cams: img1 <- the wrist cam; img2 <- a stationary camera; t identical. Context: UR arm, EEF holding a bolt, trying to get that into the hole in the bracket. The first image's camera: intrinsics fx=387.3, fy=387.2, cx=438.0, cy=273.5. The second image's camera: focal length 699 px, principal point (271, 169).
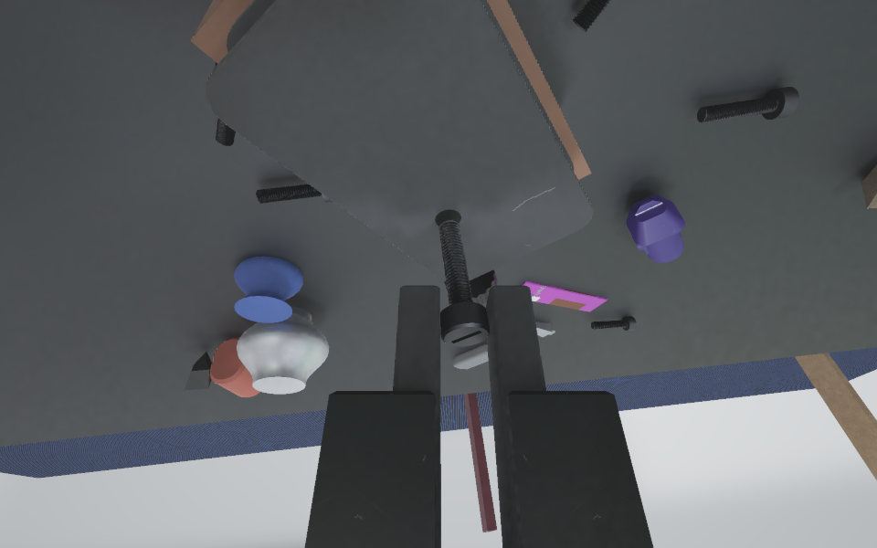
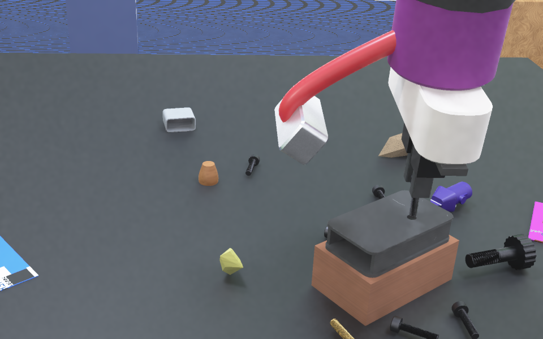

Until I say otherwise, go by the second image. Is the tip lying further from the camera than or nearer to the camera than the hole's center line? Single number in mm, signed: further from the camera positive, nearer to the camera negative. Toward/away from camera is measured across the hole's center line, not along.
0.2

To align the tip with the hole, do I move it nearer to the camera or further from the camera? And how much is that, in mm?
Nearer, 0.2 mm
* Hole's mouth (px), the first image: (448, 219)
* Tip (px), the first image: (449, 226)
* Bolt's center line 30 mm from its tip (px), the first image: (463, 322)
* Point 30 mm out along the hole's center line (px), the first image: (462, 312)
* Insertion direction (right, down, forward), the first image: [-0.10, -0.82, 0.57]
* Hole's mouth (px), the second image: (411, 217)
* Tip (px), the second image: (412, 214)
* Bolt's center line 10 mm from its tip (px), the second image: (414, 203)
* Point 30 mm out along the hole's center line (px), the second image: (417, 183)
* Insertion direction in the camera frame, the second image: [-0.04, 0.89, 0.46]
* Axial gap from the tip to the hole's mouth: 2.3 mm
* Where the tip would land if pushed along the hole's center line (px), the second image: (412, 217)
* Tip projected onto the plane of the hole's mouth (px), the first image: (448, 220)
